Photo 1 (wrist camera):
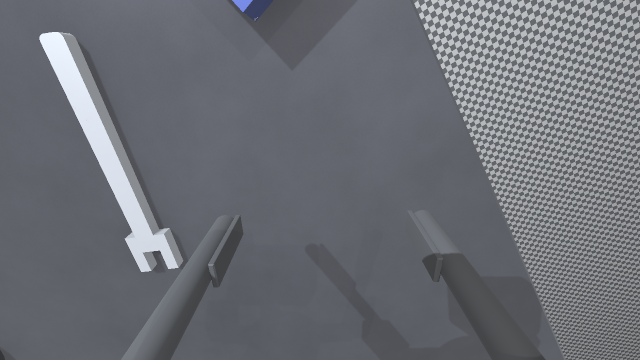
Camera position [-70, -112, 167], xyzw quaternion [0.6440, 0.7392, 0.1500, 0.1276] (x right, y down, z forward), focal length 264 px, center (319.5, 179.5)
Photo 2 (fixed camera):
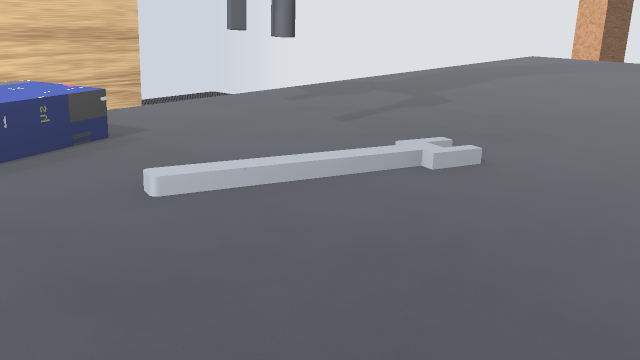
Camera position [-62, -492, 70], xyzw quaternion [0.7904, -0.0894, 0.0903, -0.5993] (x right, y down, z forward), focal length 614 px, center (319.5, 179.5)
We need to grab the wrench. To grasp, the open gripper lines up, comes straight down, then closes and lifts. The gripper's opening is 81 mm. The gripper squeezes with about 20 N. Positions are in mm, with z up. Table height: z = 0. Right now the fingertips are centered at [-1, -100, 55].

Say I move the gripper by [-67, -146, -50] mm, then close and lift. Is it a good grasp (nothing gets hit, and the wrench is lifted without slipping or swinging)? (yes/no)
yes

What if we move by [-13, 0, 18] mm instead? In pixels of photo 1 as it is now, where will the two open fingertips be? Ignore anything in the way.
[231, 221] and [427, 216]

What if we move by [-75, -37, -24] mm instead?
[179, 49] and [354, 44]

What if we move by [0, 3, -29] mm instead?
[259, 198] and [395, 195]

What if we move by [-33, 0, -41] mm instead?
[262, 139] and [399, 136]
